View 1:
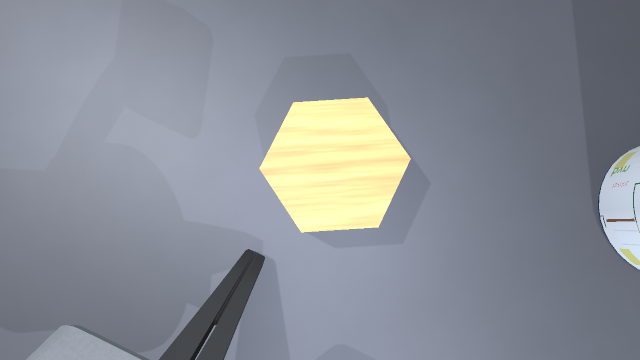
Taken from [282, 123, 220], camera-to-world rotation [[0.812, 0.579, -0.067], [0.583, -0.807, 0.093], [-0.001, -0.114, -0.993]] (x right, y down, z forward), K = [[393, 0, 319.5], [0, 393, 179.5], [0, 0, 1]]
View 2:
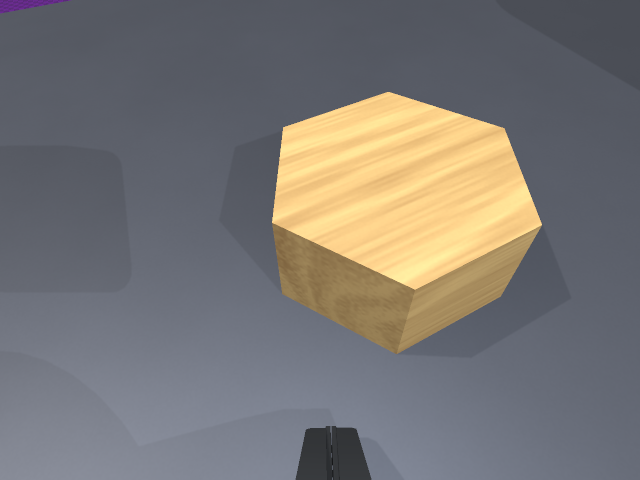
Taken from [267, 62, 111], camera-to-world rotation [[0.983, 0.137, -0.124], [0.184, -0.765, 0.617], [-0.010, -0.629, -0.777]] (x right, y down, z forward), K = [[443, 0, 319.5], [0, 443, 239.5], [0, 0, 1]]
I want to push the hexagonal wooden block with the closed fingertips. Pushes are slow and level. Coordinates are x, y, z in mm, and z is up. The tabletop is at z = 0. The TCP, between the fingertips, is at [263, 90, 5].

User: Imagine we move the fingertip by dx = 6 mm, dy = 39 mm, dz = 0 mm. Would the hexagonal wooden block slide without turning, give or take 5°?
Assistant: Yes.
